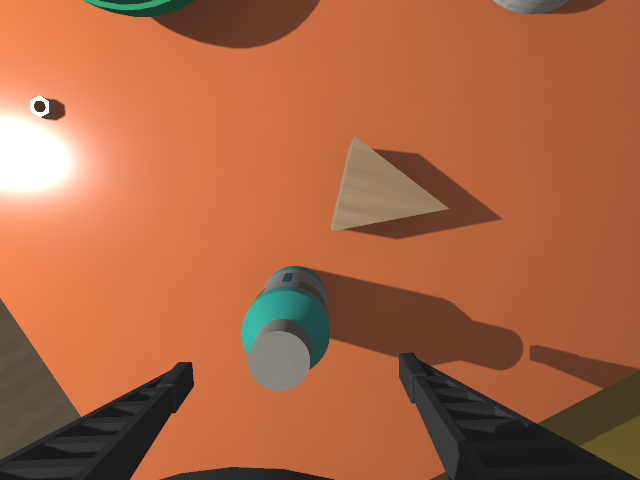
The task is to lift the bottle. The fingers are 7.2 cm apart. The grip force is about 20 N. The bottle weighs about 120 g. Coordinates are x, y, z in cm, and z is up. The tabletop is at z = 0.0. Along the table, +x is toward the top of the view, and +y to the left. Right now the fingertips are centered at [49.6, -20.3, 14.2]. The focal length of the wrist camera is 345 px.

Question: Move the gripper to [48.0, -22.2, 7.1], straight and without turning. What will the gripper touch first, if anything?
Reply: The bottle

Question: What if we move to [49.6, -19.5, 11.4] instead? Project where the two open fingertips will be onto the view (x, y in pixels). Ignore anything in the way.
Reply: [198, 342] and [365, 335]

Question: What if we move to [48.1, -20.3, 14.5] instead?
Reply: [192, 420] and [399, 412]

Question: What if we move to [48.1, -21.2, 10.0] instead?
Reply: [245, 360] and [395, 354]

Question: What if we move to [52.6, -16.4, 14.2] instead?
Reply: [75, 291] and [286, 282]
